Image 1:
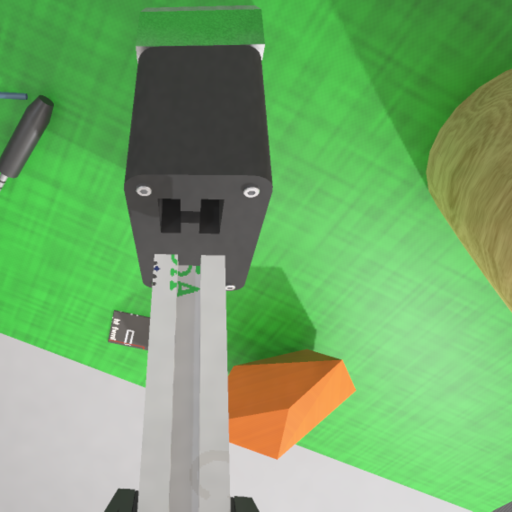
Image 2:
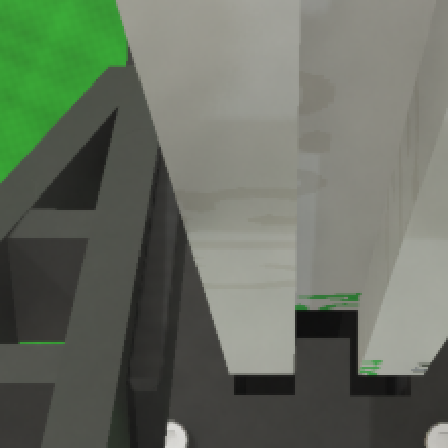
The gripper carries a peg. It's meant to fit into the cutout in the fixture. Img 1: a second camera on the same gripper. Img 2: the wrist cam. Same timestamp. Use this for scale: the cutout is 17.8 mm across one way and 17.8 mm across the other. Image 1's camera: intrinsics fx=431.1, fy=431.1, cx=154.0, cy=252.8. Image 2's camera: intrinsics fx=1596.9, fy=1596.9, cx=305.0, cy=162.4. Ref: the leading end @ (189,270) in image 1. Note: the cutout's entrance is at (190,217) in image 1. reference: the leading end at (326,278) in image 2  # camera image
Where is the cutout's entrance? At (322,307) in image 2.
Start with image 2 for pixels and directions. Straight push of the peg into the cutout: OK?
Yes. It's lined up and straight, so guide it straight in.
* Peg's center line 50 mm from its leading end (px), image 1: (184,481)
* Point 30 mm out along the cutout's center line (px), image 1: (188,316)
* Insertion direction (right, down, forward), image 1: [0.06, -0.88, 0.47]
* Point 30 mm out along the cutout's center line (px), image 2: (329,250)
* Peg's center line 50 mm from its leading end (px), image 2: (343,132)
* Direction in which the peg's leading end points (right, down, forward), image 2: [-0.01, 0.25, 0.97]
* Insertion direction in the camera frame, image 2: [-0.01, 0.25, 0.97]
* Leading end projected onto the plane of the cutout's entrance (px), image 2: (322,308)
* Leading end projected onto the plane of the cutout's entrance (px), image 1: (190,217)
